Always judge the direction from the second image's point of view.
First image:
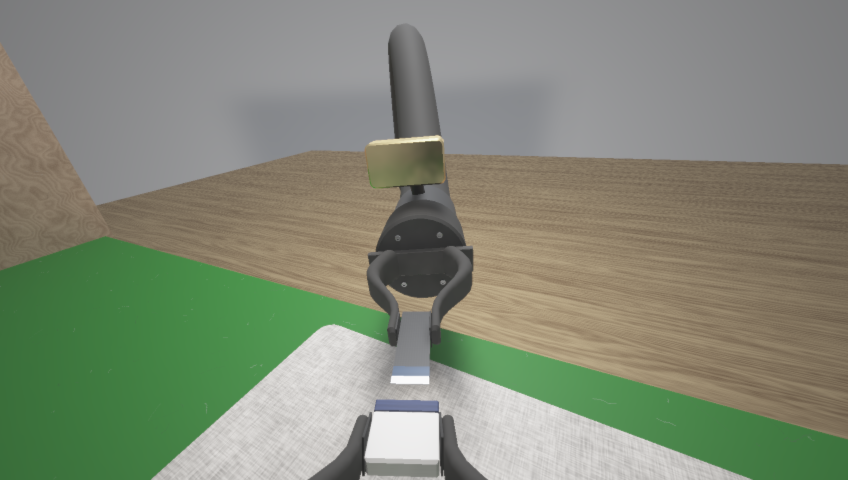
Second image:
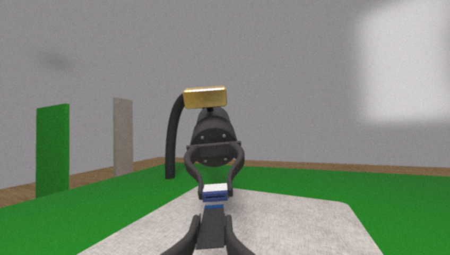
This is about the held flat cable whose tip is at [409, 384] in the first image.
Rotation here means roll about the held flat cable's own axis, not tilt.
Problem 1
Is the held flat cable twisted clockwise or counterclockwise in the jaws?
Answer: Counterclockwise
